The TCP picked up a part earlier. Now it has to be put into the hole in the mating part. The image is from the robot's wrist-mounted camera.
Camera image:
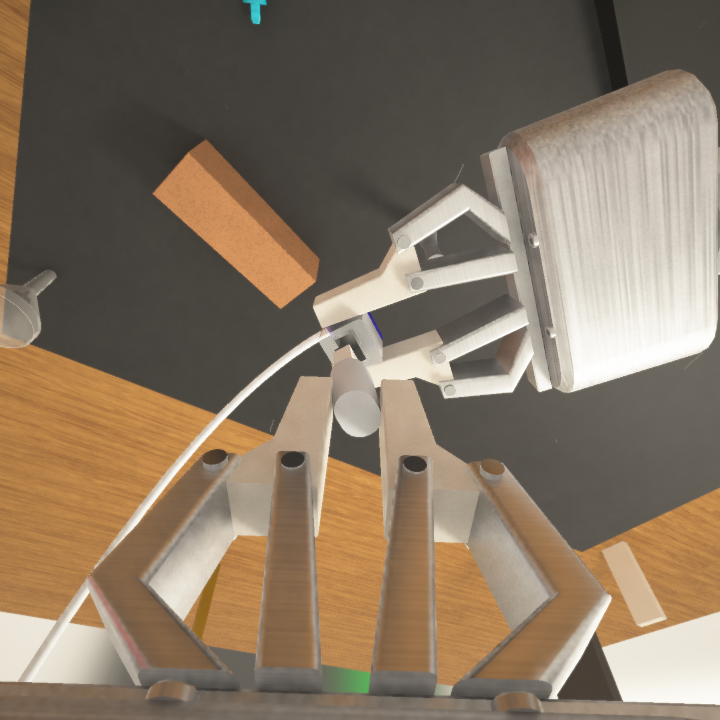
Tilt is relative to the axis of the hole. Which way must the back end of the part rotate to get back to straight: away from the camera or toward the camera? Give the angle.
Away from the camera, 6°
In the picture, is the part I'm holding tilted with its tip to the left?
Yes
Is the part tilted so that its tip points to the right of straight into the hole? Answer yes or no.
no
